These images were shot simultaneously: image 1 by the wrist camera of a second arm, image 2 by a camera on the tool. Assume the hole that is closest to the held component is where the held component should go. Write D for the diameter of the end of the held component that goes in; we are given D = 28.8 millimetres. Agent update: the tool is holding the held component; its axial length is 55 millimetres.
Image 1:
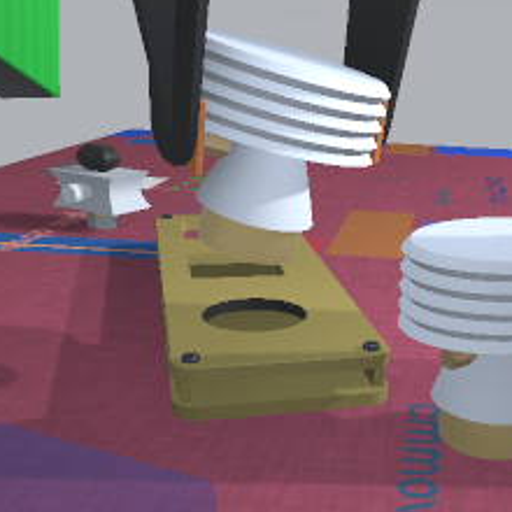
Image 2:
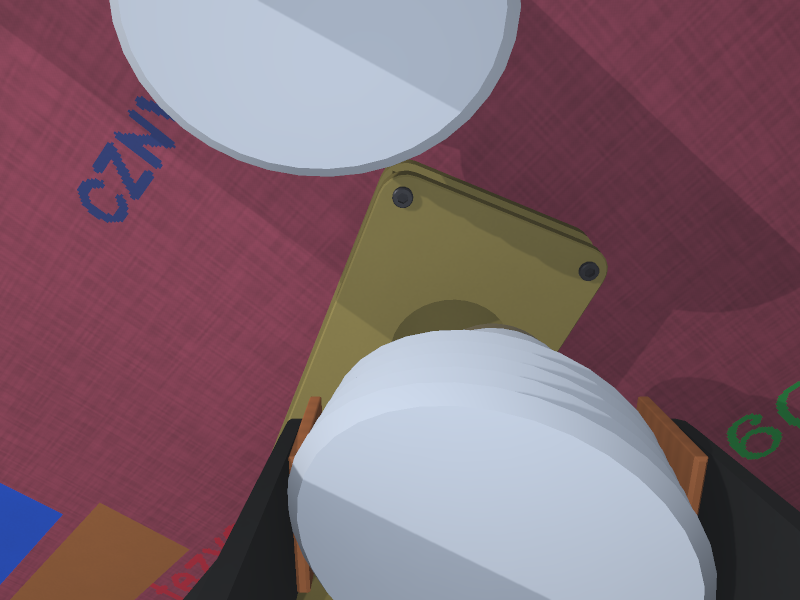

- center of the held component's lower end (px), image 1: (246, 245)
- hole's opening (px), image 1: (254, 314)
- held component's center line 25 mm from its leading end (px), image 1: (266, 163)
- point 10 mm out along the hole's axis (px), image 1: (254, 283)
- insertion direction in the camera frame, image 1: [-0.05, 0.94, 0.35]
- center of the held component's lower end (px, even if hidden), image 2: (493, 381)
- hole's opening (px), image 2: (450, 352)
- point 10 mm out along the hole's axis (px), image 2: (453, 374)
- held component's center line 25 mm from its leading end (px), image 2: (492, 441)
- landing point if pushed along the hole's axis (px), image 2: (479, 325)
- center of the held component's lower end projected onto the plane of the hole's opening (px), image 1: (248, 325)
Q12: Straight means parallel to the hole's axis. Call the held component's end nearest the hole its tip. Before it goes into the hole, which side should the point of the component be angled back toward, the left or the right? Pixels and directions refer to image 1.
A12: It should be angled back toward the right.
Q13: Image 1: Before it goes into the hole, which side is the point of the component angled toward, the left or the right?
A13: It's angled toward the left.
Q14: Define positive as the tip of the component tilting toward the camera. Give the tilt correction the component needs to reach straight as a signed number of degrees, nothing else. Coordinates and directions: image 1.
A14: 5
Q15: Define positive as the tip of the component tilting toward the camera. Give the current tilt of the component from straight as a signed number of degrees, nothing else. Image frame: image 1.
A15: -5
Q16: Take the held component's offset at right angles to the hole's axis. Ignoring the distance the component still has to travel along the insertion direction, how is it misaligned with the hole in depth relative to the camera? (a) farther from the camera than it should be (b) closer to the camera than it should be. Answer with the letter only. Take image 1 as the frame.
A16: b
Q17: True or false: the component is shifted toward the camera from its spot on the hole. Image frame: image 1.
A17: True
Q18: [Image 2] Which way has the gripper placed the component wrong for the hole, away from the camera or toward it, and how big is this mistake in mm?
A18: Toward the camera, 7 mm.
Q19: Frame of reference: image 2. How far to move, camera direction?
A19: 7 mm away from the camera.
